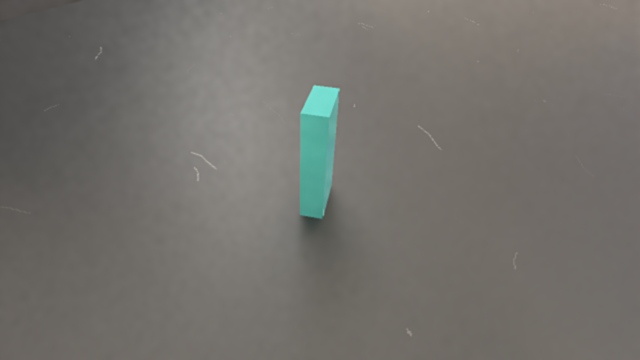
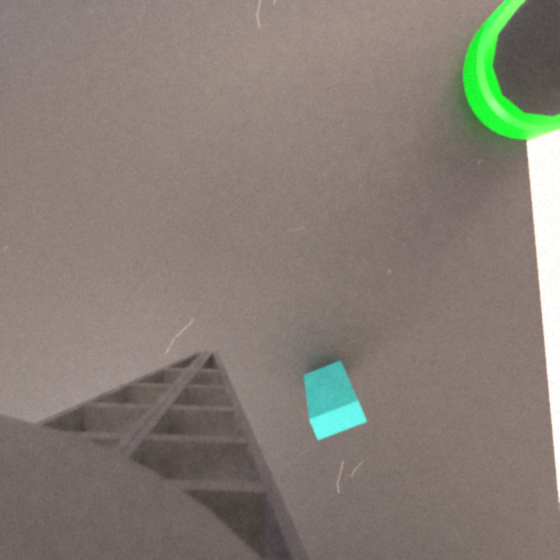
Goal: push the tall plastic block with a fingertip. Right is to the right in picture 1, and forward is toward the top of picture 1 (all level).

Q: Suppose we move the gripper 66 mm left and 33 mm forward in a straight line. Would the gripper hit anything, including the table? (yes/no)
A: no
